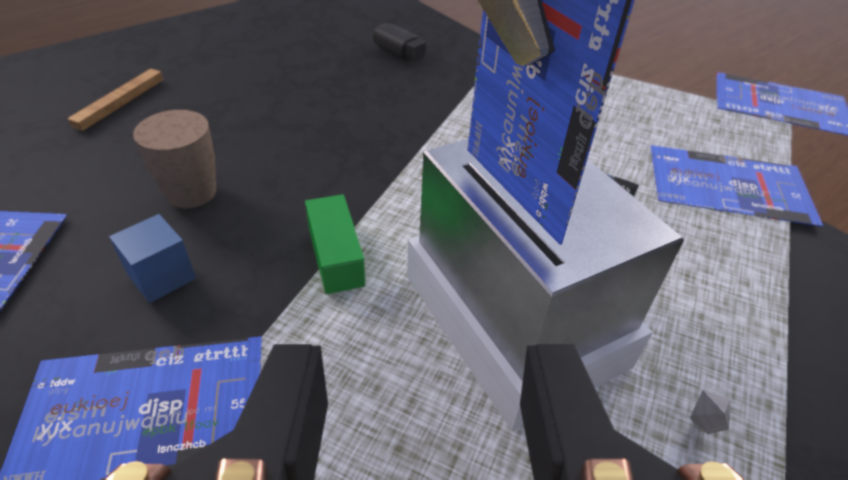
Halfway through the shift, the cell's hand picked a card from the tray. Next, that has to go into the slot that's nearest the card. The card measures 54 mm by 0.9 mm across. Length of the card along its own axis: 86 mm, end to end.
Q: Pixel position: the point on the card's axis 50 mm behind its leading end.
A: [537, 51]

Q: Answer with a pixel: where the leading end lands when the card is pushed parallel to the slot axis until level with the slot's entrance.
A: [507, 207]

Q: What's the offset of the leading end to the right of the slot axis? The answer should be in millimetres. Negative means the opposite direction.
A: -0.5

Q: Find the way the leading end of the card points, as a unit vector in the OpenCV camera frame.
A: [-0.04, 0.71, 0.70]

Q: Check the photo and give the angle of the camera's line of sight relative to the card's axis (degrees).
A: 51°

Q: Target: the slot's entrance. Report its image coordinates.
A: [508, 209]

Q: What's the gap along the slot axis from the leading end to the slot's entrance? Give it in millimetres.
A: 6.3 mm

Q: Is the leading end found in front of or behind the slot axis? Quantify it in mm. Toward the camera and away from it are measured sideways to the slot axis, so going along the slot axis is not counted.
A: behind, 0.8 mm

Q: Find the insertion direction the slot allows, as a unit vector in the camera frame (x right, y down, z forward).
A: [-0.04, 0.71, 0.70]

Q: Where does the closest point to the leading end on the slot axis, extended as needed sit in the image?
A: [511, 195]

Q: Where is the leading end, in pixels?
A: [510, 193]

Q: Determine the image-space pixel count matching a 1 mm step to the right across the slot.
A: 3.0

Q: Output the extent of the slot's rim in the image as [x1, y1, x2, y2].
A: [462, 163, 564, 265]
